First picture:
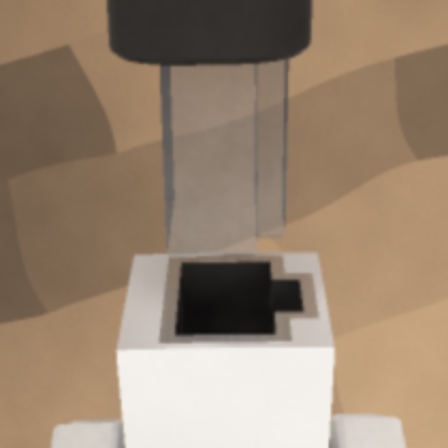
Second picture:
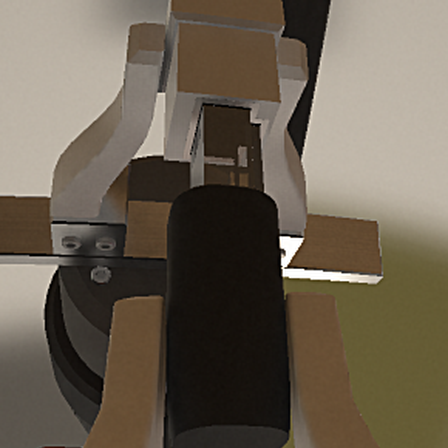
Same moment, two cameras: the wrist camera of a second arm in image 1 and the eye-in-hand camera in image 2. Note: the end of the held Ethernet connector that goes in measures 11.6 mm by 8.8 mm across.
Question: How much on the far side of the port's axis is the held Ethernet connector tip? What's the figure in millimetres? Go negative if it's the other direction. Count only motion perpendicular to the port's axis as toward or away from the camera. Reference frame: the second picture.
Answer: -4

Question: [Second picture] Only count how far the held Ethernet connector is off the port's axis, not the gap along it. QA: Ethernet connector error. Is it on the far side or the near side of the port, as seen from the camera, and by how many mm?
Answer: Near side, 4 mm

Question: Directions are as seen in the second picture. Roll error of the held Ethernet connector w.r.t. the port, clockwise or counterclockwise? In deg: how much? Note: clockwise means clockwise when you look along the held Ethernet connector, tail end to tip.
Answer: 0°

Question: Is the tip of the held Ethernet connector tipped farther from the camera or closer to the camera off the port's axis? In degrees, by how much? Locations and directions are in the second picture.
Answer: 0°

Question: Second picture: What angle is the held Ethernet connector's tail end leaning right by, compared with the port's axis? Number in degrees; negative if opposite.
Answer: 0

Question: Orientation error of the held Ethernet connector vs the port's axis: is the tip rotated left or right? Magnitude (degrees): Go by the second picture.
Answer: 0°
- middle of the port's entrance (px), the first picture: [225, 296]
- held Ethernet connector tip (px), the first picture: [213, 226]
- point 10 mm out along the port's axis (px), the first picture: [224, 175]
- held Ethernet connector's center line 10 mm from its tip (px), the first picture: [211, 106]
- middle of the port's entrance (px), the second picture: [219, 131]
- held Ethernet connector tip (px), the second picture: [219, 132]
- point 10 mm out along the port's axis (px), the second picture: [220, 182]
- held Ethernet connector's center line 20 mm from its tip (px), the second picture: [222, 246]
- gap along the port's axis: 4 mm
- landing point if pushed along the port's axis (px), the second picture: [218, 112]
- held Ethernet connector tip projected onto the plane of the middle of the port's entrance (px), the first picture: [214, 272]

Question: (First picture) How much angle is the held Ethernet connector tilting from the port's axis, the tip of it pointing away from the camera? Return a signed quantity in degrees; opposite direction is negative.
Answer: 0
